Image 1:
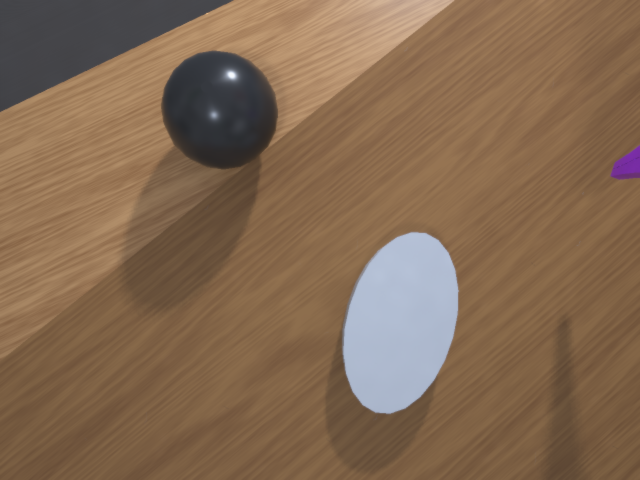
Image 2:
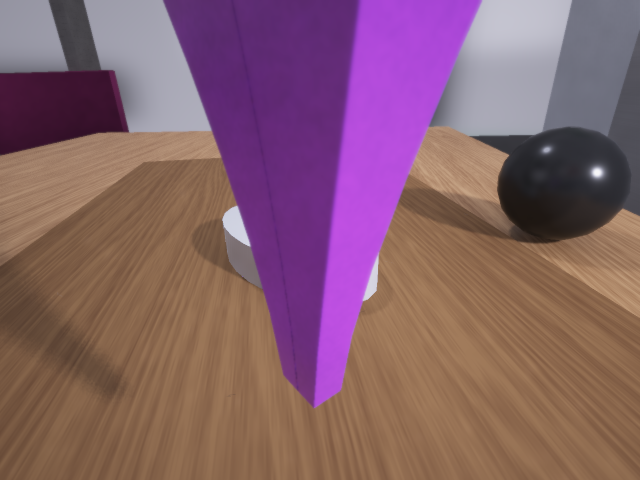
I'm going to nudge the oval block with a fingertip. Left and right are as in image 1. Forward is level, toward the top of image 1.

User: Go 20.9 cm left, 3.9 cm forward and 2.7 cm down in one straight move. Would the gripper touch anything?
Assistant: Yes.
